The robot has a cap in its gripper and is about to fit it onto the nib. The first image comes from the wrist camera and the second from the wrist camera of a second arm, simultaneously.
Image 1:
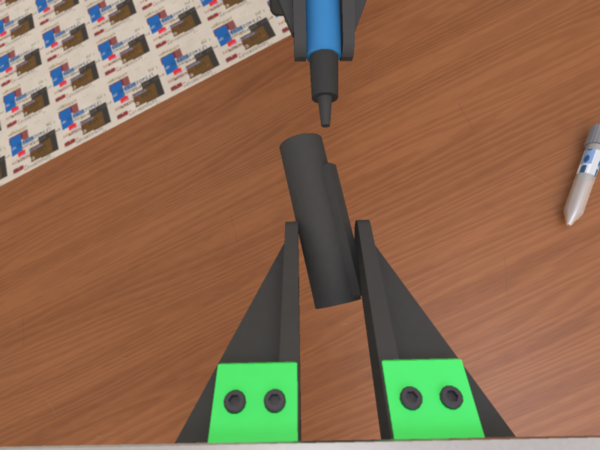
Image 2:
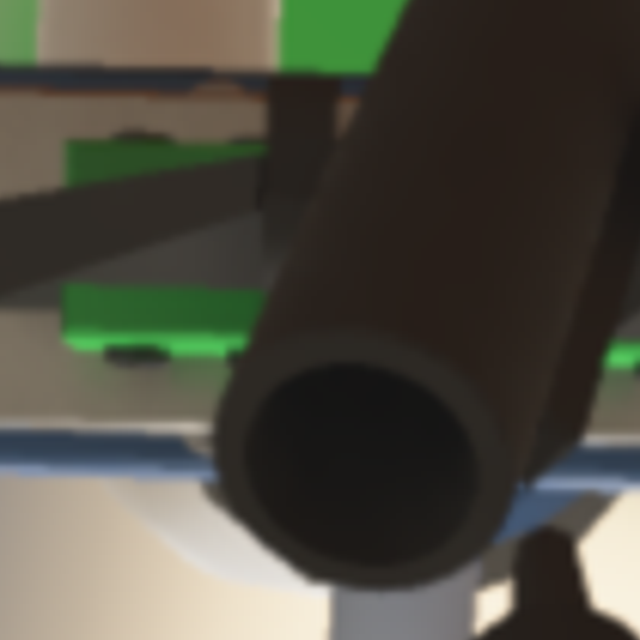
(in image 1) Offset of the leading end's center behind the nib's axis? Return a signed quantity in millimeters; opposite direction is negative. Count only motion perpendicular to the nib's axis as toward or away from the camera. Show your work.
Image 1: leading end at (300, 142), nib at (325, 125)
Image 2: leading end at (360, 467), nib at (546, 552)
Let g be the gap along the axis, d the offset away from image 1's camera, and s the offset to the right in image 1
s ≈ -8.0 mm
In image 1 it looks 4.7 mm out along the axis: 0.93 g + 0.37 d + 0.01 s = 4.7
In image 2 it looks 4.3 mm out along the axis: 0.59 g + 0.8 d - 0.12 s = 4.3
Solving: g = 4.9 mm, d = 0.5 mm
=> 0.5
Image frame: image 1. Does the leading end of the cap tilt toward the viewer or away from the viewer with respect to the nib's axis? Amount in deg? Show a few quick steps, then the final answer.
If it were straight, the cap would be seen about 71° from end-on
It's seen about 69° from end-on
Its rear end leans 71 - 69 = 2° toward the viewer, so its leading end points away from the viewer
=> 2 degrees away
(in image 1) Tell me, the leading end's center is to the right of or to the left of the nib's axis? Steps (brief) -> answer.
Leading end at (300, 142), nib at (325, 125)
Gap along the axis ≈ 4.9 mm
Pushed straight on, it lands at (300, 127)
Its miss has a component of 25.5 px to the left
Scale that way ≈ 3.18 px/mm
Offset = 25.5 / 3.18 = 8.0 mm
=> left
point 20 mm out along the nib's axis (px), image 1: (327, 188)
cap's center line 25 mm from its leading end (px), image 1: (318, 218)
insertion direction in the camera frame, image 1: [-0.02, -0.99, 0.13]
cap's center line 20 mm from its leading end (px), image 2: (443, 252)
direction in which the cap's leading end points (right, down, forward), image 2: [-0.20, 0.62, -0.76]
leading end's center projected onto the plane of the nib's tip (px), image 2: (360, 532)
